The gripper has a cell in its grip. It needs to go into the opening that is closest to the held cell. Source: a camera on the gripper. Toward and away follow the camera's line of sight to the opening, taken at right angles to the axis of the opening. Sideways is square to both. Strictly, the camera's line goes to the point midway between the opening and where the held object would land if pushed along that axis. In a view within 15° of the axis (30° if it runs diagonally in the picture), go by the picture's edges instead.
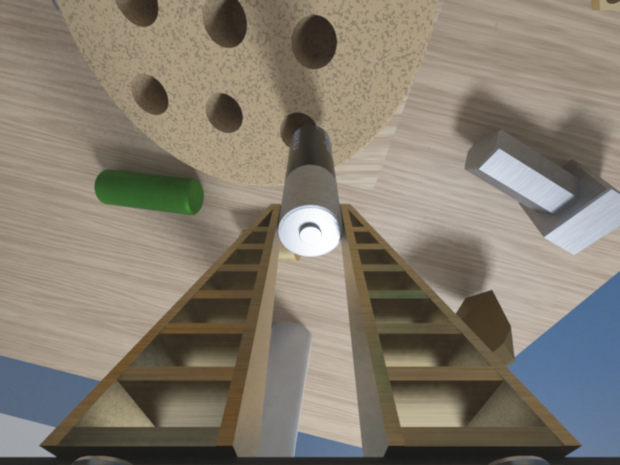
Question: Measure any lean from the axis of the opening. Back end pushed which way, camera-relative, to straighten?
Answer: Away from the camera.

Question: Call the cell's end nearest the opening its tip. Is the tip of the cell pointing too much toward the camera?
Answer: No

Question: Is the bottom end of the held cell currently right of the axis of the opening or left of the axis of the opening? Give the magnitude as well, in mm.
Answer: 7.4 mm right

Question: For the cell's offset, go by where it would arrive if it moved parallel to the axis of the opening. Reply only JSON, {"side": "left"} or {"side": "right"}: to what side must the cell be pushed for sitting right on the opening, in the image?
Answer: {"side": "left"}

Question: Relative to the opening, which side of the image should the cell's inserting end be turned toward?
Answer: Right
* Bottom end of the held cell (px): (310, 145)
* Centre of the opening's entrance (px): (298, 132)
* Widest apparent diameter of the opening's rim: 40 px
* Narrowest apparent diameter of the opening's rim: 37 px
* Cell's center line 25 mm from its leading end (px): (310, 169)
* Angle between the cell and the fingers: 0.0 deg
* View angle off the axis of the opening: 22.1 deg
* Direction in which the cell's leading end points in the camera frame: [0.00, -0.61, 0.79]
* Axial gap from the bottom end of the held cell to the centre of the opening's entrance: 13.2 mm
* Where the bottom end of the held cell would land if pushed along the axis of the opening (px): (314, 134)
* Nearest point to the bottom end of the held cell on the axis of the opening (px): (293, 142)
